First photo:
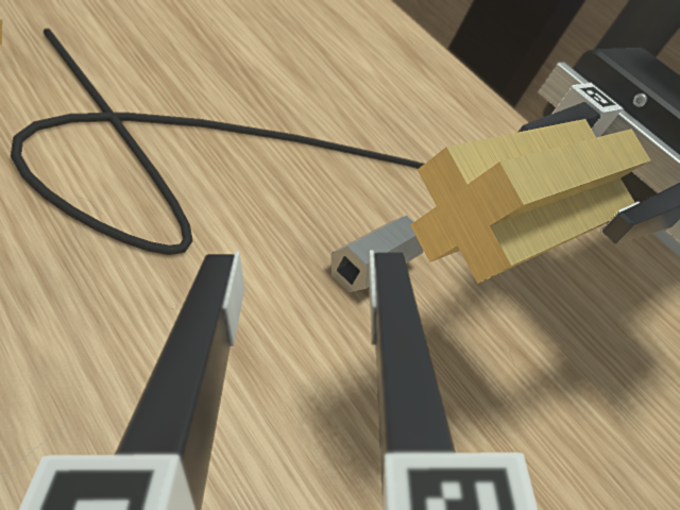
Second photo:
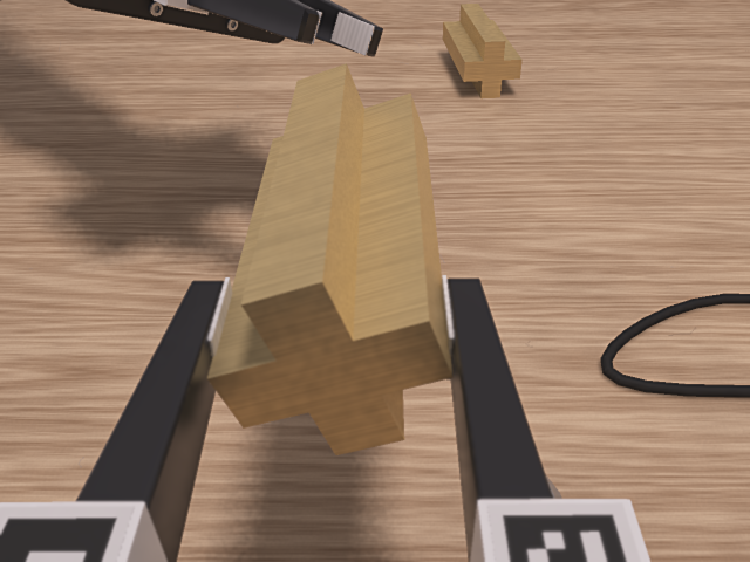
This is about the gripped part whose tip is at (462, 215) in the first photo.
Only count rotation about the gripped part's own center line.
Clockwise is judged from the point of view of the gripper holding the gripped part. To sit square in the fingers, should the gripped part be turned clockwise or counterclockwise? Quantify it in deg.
clockwise, 19°

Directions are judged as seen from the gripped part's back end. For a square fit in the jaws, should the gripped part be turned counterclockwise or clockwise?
clockwise

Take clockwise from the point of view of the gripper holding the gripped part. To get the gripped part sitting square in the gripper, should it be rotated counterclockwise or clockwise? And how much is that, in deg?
clockwise, 19°

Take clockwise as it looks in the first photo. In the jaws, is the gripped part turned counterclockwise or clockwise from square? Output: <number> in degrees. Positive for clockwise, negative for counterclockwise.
+19
